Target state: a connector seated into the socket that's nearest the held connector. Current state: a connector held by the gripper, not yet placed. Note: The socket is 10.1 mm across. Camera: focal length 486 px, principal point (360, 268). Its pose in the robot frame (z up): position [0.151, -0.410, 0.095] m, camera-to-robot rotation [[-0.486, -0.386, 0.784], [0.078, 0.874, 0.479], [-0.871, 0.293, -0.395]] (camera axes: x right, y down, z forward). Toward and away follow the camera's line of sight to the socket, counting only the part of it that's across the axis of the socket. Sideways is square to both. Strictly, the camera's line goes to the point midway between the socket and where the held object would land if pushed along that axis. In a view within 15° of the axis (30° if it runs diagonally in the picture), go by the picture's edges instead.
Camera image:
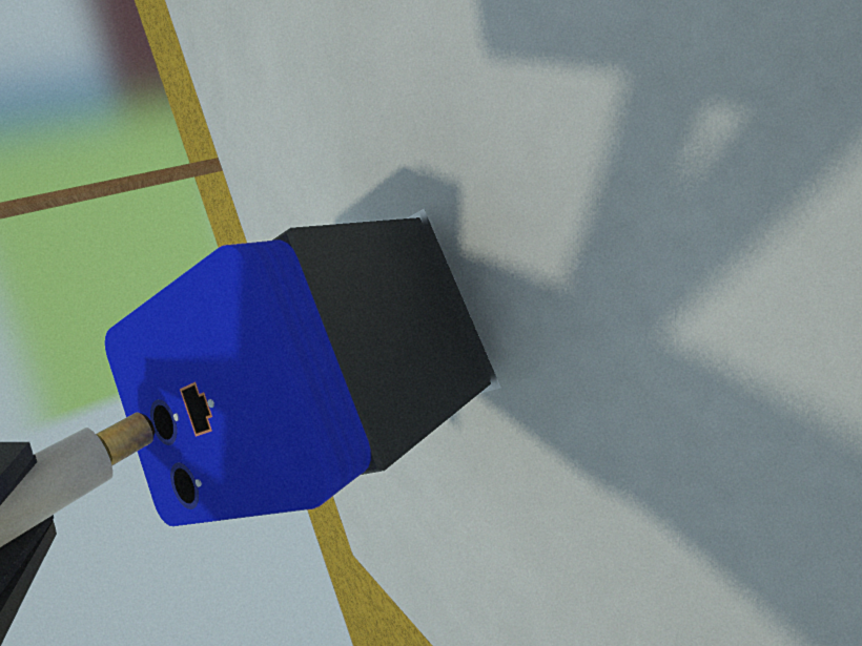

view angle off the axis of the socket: 63°
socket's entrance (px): (163, 422)
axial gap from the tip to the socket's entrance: 3.6 mm
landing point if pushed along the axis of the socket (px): (159, 420)
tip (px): (148, 425)

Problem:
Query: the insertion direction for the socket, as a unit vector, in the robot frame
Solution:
[0.38, 0.32, -0.87]

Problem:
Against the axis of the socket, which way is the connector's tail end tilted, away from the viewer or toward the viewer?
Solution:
away

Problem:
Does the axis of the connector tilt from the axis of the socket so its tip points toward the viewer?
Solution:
yes
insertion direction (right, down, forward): [0.60, -0.12, 0.79]

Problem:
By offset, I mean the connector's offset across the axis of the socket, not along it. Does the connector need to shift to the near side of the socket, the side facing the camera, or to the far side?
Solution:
near

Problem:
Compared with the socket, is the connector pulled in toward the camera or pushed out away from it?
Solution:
Pushed out
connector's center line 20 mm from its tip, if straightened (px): (71, 455)

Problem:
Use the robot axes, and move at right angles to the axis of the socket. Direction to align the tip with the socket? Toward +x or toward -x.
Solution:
-x
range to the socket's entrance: 15.5 cm

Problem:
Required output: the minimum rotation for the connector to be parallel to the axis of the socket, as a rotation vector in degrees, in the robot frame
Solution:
[9, 0, 4]

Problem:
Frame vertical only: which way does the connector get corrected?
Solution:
Toward the bottom
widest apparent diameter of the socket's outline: 36 px
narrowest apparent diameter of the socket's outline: 18 px
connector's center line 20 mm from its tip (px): (73, 467)
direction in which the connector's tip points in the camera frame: [0.61, -0.29, 0.74]
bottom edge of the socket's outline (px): (169, 439)

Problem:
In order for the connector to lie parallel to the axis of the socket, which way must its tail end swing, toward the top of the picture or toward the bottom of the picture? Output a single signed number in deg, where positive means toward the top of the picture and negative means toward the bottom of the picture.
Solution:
8

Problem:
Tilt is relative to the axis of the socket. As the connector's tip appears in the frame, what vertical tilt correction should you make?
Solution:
Tip tilted down
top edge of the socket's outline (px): (157, 405)
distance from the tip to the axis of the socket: 1.8 mm
